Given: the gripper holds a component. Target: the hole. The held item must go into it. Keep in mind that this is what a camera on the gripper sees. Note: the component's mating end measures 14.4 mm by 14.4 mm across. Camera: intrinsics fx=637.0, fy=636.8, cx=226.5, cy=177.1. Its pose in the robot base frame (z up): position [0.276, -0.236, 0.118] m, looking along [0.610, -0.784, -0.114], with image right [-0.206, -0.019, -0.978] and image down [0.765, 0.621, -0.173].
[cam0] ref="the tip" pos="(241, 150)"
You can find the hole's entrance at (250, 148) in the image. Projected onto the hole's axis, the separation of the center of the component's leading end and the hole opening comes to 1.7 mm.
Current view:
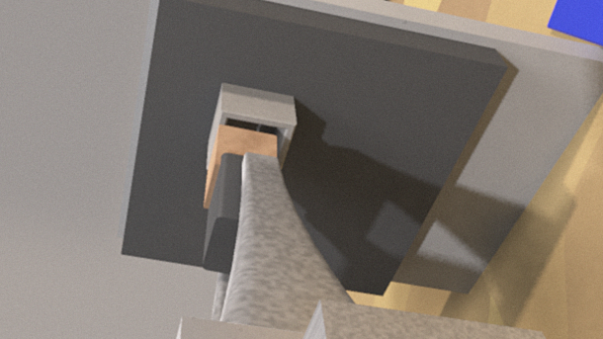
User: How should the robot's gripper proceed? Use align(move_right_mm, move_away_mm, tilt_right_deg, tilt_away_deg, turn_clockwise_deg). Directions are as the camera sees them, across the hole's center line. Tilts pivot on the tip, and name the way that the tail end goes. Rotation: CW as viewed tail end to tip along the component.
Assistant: align(2.2, 0.4, 2, -3, 0)
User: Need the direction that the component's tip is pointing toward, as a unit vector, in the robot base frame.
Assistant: [-0.06, -1.00, -0.02]
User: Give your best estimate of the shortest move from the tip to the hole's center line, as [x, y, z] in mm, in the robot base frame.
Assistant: [-0.1, 0.0, -2.2]
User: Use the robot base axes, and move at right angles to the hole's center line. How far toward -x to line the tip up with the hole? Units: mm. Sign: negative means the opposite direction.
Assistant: 0
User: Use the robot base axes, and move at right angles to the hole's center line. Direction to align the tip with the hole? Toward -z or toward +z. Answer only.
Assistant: -z
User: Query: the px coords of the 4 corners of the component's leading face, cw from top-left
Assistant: (220, 124), (274, 135), (261, 175), (209, 165)
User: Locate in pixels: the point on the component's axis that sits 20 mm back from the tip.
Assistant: (238, 206)
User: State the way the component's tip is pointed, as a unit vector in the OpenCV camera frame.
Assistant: [0.05, -0.66, 0.75]
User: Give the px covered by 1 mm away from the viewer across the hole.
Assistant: 3.2
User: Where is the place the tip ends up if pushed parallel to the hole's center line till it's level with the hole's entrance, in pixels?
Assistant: (241, 146)
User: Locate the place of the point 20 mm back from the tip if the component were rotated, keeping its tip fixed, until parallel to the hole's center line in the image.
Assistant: (241, 202)
